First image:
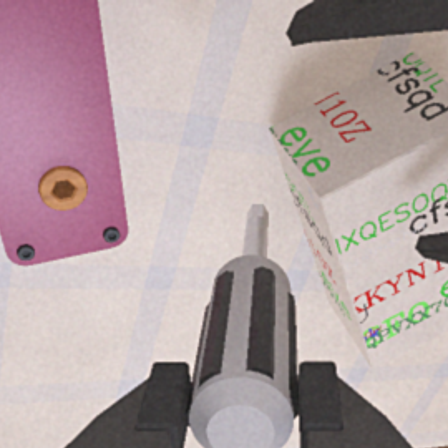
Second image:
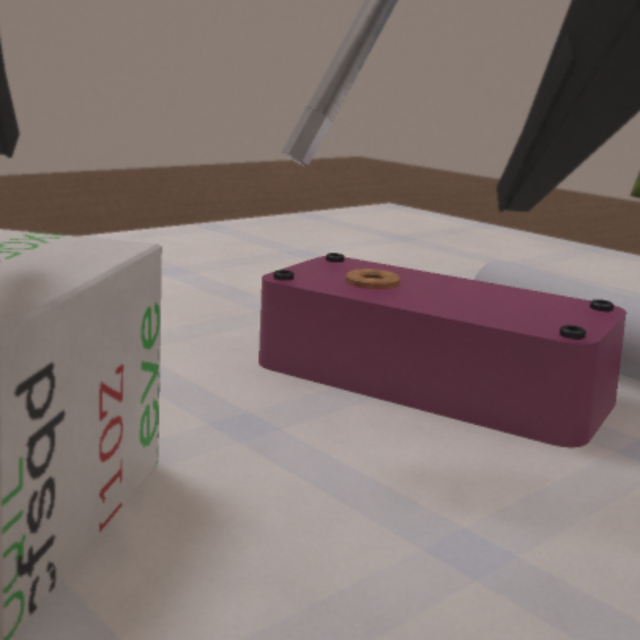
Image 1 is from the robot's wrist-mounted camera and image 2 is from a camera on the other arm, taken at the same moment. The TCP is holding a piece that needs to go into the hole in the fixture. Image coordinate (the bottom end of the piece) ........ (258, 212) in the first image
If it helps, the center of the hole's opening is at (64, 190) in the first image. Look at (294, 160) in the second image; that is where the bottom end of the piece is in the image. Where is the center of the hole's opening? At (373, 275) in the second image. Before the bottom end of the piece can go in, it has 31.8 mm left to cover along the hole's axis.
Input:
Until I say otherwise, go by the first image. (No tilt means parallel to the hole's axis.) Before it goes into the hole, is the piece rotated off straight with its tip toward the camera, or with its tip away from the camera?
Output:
It's rotated with its tip away from the camera.

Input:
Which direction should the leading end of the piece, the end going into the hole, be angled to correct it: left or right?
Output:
left

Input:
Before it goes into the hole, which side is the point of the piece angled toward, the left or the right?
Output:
It's angled toward the right.

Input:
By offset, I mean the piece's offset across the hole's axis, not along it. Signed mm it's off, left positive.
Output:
-44.0 mm
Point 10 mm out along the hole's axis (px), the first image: (71, 211)
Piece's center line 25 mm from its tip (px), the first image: (255, 250)
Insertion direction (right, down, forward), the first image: [-0.37, -0.72, 0.58]
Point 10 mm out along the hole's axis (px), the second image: (375, 234)
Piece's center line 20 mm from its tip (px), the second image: (344, 68)
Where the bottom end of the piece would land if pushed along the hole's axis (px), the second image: (287, 320)
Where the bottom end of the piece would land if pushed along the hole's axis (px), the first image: (217, 149)
